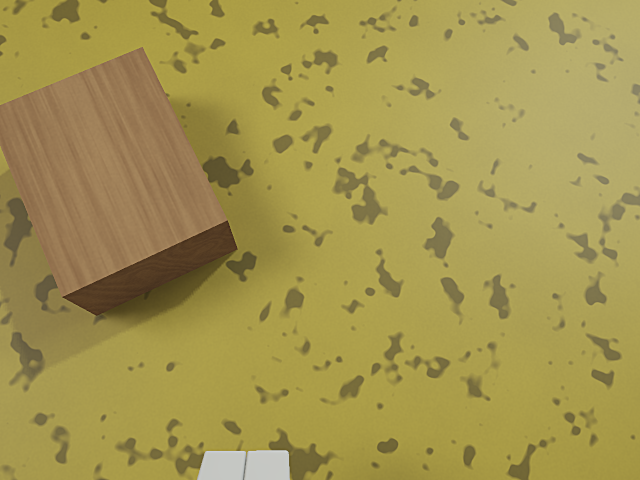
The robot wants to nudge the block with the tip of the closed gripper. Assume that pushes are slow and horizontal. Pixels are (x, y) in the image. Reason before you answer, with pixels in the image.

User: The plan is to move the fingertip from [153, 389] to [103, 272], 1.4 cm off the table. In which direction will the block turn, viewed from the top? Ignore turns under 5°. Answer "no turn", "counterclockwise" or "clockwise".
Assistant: Center of mass: [119, 184]
Looking along the push, its line passes 1.2 cm left of the center of mass.
Pushing on the left turns it clockwise.
Answer: clockwise
